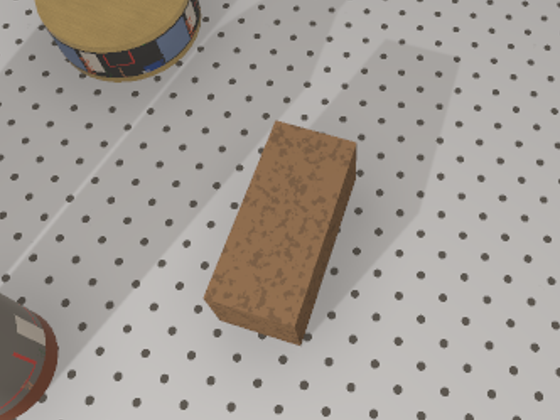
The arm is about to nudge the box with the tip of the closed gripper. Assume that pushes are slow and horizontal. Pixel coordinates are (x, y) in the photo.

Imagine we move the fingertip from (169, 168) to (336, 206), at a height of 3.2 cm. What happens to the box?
It slides, and turns clockwise by about 55° (seen from above).
